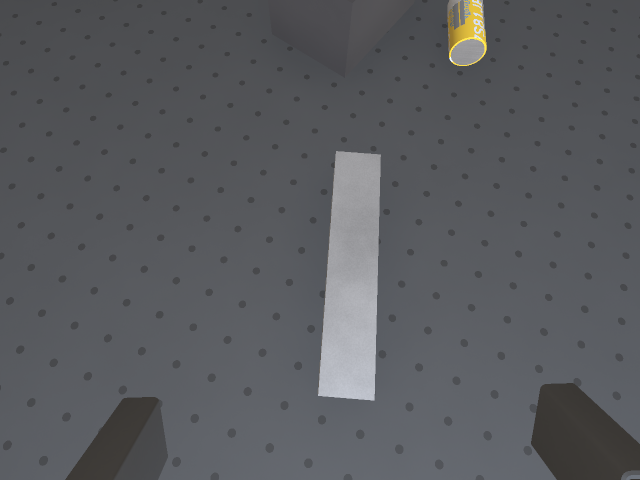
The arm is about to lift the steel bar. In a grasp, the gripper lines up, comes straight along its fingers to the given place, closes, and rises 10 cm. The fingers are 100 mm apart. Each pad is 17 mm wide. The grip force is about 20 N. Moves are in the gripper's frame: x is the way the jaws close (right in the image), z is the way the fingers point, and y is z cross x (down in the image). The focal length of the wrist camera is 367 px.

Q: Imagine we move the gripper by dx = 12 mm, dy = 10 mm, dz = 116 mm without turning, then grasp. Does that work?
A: Yes

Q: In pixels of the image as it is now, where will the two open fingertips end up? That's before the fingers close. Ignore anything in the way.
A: [264, 289] and [435, 284]

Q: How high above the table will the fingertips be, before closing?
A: 11 mm

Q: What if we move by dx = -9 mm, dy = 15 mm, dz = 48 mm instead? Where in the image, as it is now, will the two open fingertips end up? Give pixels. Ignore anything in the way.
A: [192, 368] and [438, 360]

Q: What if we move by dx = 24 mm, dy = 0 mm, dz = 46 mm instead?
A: [272, 335] and [526, 328]

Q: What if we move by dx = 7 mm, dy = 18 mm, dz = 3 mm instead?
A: [202, 470] and [544, 457]

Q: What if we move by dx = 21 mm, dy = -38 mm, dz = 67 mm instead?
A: [264, 229] and [501, 224]

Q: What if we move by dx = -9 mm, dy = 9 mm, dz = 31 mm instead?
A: [174, 384] and [455, 375]

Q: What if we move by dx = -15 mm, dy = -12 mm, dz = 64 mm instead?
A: [183, 291] and [417, 285]

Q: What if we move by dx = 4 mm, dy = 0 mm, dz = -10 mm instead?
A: [167, 459] and [576, 444]
